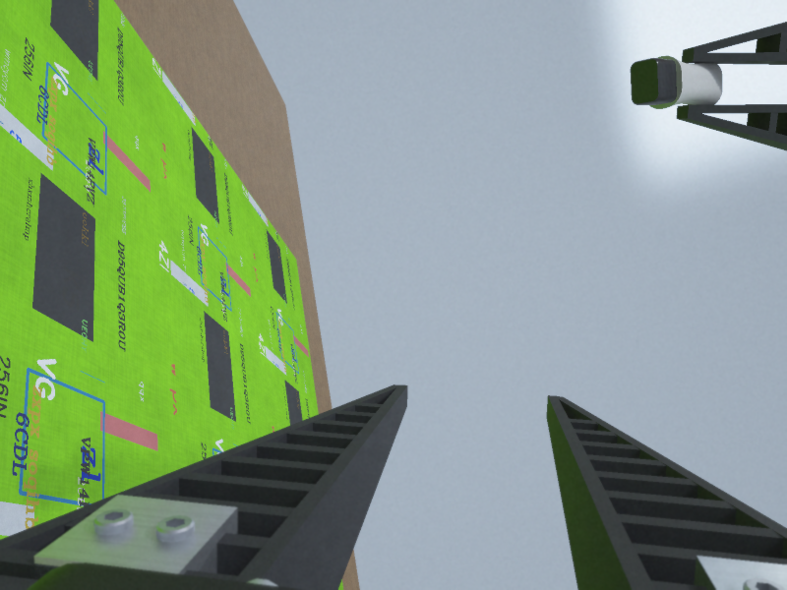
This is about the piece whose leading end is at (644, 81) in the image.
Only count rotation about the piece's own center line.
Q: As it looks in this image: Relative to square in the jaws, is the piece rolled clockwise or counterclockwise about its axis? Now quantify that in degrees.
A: 7.1° counterclockwise
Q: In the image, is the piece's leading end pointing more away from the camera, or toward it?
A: toward
